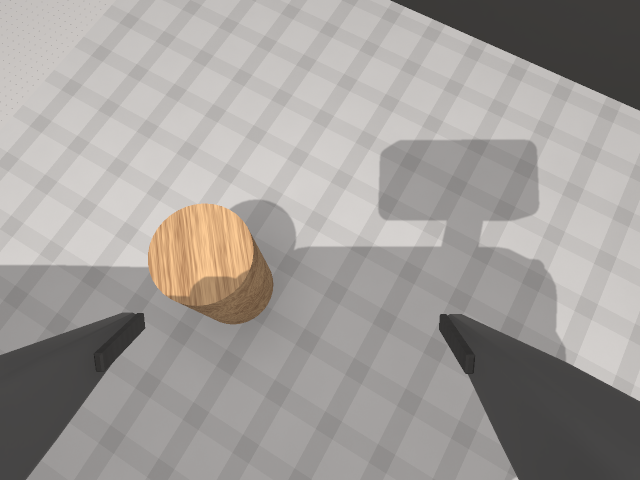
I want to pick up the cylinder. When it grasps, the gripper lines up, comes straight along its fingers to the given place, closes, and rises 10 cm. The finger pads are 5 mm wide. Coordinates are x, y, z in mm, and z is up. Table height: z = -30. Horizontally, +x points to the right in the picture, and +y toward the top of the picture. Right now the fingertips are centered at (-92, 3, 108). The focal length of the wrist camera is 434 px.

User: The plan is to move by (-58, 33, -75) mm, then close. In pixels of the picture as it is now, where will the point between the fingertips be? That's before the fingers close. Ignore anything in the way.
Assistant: (184, 268)

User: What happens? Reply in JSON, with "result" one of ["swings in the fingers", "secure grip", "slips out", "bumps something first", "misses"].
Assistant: {"result": "secure grip"}
